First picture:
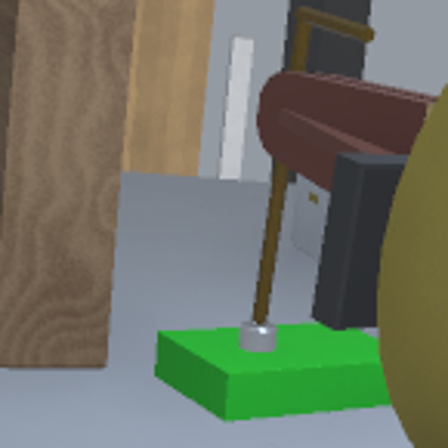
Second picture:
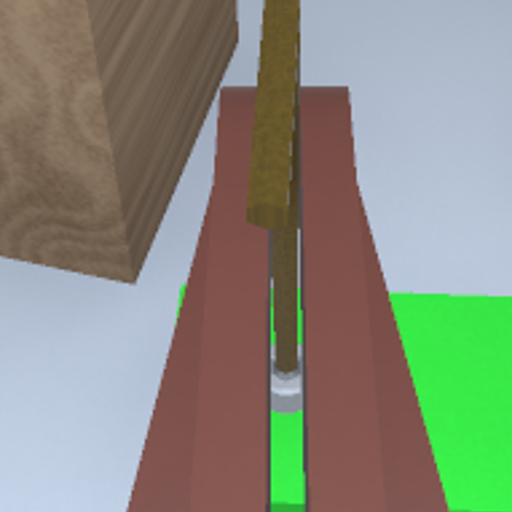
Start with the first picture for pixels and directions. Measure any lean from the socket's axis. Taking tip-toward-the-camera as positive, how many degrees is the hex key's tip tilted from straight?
-4.0 degrees
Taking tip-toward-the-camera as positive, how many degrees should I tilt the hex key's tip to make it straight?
4.0 degrees
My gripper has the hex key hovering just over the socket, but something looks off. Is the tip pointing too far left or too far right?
Too far left.
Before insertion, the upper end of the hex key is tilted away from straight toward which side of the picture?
Right
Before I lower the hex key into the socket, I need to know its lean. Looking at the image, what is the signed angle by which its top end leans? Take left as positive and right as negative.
-2.7°
